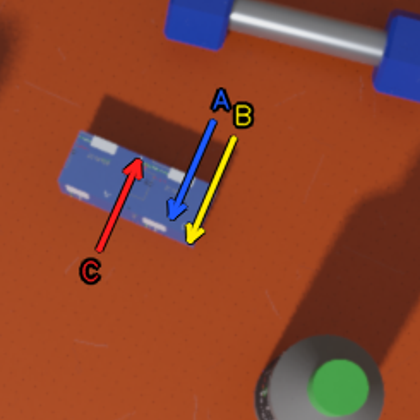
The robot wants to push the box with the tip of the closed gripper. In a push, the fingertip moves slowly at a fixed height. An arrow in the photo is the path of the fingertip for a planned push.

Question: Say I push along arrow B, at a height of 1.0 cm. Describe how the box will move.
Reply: It slides, and turns clockwise by about 40° (seen from above).
